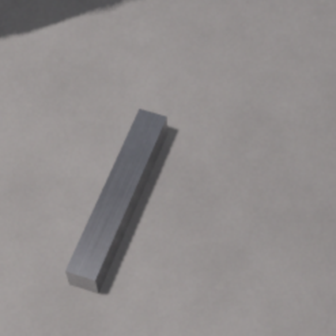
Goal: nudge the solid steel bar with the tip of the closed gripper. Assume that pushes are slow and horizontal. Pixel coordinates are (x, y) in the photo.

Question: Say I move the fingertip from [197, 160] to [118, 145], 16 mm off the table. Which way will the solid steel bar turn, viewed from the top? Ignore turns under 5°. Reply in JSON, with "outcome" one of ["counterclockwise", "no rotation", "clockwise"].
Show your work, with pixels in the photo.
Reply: In the photo, it goes mostly left.
The center of mass is at [119, 198]. Projected to the push's height, it's at [118, 194].
The push's line passes above the center of mass.
Pushing left, above the center of mass, turns it counterclockwise.
Answer: {"outcome": "counterclockwise"}
